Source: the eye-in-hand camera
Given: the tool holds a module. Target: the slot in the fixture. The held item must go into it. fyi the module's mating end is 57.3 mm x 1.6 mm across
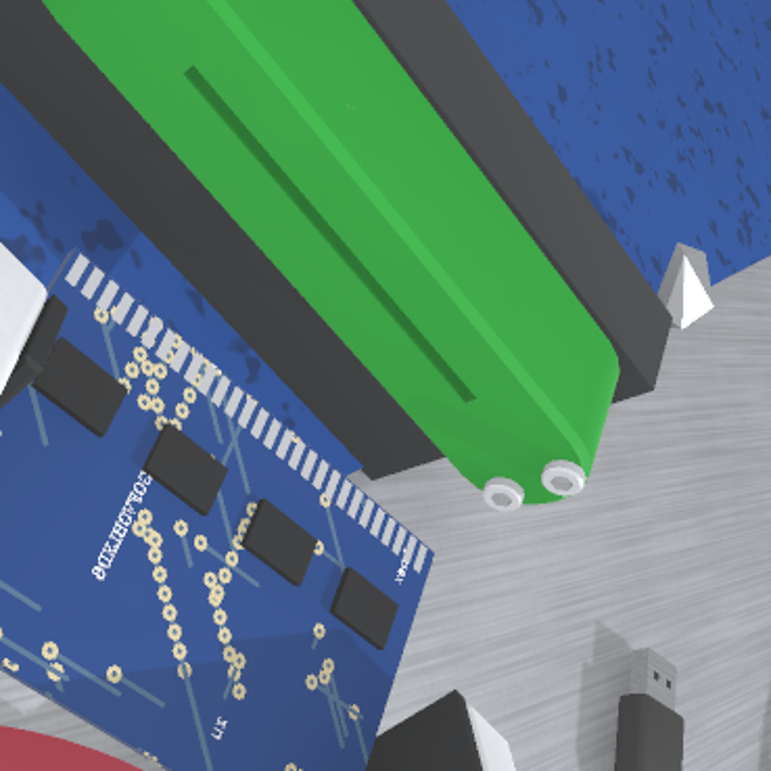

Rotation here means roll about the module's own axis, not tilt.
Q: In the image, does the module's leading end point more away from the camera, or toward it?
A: away
